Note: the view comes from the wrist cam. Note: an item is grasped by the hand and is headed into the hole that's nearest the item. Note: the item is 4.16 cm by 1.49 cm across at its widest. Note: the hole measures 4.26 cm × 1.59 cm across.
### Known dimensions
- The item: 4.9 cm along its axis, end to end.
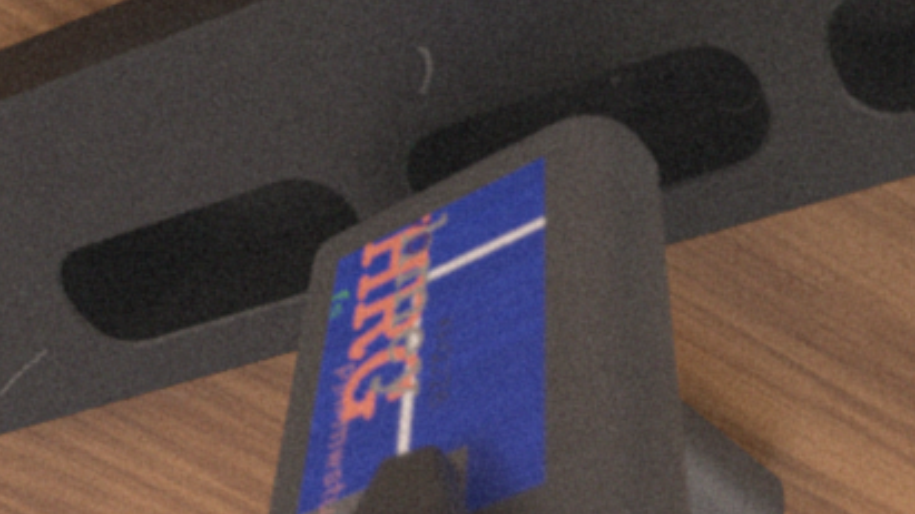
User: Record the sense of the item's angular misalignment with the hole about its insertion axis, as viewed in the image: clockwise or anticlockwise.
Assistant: anticlockwise

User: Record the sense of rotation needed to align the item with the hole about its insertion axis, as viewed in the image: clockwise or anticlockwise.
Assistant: clockwise

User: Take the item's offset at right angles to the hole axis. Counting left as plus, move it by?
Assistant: -9 mm

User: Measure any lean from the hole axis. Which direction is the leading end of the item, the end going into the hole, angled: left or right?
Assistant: left

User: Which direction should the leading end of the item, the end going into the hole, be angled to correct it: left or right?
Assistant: right

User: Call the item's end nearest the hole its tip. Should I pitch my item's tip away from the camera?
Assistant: Yes.

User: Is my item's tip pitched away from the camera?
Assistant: No.

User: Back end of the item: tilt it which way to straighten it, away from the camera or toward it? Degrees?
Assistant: Toward the camera, 6°

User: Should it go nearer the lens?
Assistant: Yes
